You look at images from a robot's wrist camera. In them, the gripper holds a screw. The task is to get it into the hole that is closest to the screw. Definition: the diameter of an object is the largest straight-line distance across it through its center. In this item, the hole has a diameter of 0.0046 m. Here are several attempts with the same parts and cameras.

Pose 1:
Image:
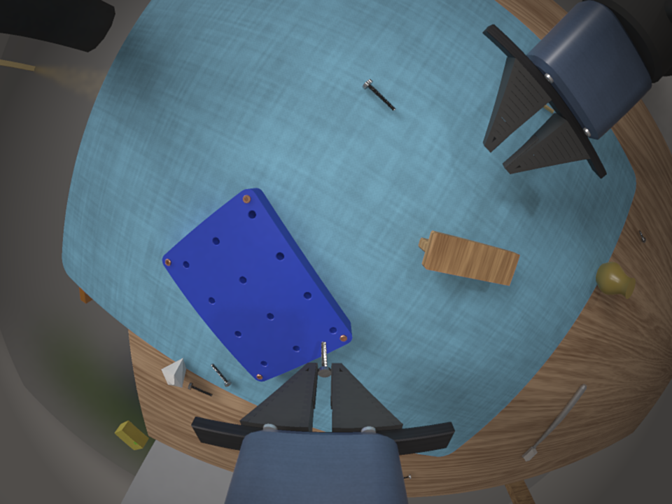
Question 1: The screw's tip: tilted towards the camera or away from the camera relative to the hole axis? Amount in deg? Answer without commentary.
9° towards
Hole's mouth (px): (333, 330)
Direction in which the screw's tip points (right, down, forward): [-0.06, -0.42, 0.91]

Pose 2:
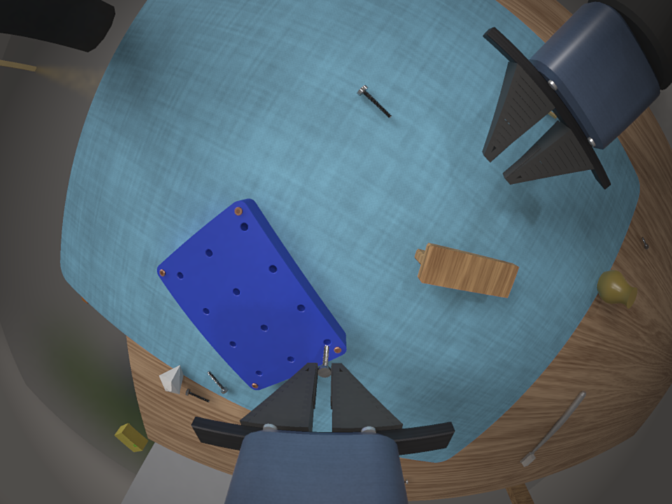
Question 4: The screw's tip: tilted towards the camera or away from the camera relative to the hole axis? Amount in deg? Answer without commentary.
0°
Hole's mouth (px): (327, 342)
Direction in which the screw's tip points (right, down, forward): [0.02, -0.27, 0.96]
